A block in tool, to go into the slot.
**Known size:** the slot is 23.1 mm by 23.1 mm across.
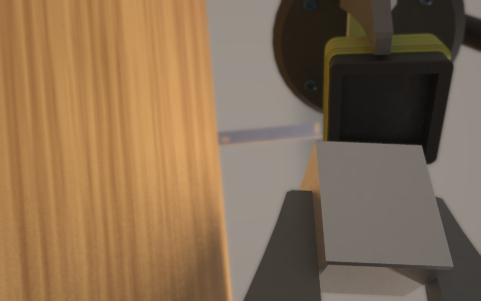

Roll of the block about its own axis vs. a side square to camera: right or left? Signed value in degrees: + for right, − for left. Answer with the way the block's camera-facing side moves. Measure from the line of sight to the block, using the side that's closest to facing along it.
19

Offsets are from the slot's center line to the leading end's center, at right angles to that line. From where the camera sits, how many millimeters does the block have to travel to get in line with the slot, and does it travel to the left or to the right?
10 mm, to the right

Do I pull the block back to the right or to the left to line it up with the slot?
right

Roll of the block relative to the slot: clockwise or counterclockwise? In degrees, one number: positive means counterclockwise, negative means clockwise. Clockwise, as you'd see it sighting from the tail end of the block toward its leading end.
-10

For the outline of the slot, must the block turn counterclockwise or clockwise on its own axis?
Counterclockwise

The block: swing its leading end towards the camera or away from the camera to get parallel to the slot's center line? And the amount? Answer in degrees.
29° away

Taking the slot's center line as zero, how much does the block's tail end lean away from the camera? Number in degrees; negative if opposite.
29

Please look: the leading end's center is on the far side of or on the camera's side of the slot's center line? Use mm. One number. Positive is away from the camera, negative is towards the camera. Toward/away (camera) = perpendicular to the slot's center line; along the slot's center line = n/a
3

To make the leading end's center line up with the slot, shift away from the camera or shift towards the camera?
Towards

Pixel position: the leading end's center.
[353, 167]

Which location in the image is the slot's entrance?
[384, 116]

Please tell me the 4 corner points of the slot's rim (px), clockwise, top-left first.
[342, 75], [439, 73], [425, 155], [338, 152]

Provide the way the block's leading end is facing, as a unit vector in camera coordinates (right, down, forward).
[0.04, -0.84, 0.54]

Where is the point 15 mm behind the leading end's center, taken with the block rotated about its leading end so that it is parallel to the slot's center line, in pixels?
[357, 206]

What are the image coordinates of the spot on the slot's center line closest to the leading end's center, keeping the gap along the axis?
[394, 148]

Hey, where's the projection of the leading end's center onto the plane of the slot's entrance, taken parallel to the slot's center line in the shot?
[350, 133]
